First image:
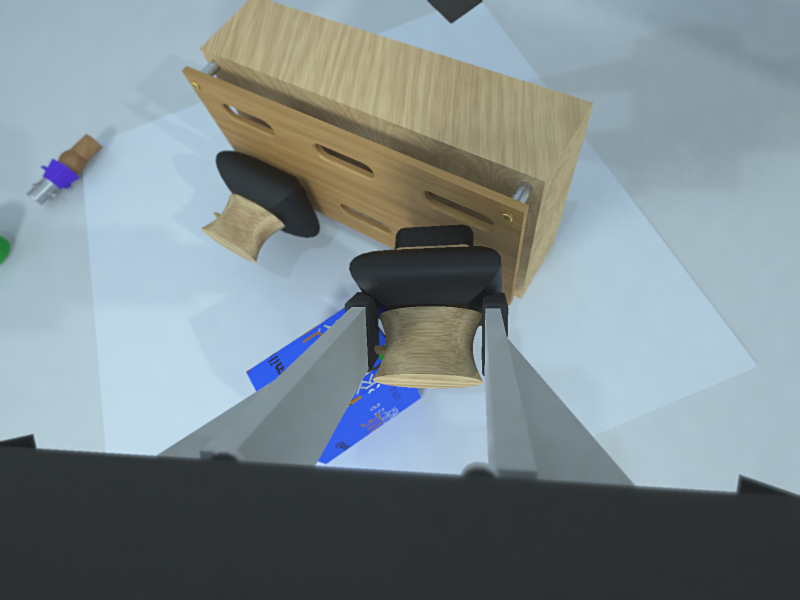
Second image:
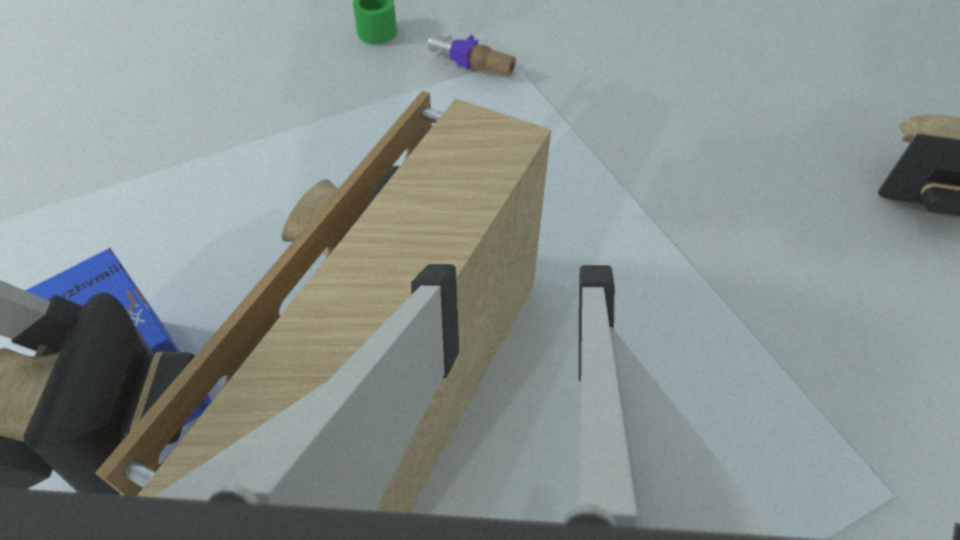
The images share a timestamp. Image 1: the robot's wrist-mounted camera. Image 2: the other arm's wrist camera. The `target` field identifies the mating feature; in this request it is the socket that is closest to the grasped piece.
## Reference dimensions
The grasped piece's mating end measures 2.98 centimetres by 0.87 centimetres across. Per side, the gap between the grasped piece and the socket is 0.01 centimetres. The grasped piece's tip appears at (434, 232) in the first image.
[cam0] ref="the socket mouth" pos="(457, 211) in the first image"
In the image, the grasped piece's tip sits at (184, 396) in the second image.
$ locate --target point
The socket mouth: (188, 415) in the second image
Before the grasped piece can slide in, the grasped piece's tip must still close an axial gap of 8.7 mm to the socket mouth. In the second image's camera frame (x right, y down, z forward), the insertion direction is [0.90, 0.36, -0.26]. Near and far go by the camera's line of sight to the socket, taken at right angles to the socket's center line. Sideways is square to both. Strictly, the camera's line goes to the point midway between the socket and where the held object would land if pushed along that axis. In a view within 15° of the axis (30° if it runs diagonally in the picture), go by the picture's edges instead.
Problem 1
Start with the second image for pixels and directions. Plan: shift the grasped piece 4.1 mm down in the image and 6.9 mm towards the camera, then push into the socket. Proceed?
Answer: Not yet. Tilt the grasped piece's rear end 28° up in the image and 7° away from the camera, pivoting on its tip. Turn it 4° clockwise, as seen from its rear end. Then make that move, and guide it straight in.

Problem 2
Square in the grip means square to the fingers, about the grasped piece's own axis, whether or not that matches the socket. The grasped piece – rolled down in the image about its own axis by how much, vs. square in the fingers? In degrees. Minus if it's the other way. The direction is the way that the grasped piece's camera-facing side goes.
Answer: -4

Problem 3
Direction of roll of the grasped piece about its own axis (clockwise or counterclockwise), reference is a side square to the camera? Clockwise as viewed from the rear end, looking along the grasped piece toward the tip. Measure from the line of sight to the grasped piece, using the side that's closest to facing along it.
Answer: Counterclockwise
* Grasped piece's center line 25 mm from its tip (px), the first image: (431, 290)
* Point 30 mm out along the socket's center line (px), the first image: (415, 274)
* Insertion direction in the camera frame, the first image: [0.53, -0.80, 0.29]
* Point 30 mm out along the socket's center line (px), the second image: (109, 373)
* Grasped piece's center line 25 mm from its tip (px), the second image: (99, 398)
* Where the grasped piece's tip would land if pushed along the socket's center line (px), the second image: (207, 408)
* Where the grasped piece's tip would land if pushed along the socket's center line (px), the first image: (445, 215)

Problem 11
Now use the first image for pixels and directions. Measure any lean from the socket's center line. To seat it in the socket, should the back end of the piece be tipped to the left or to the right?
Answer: left

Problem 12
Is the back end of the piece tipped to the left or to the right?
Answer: right
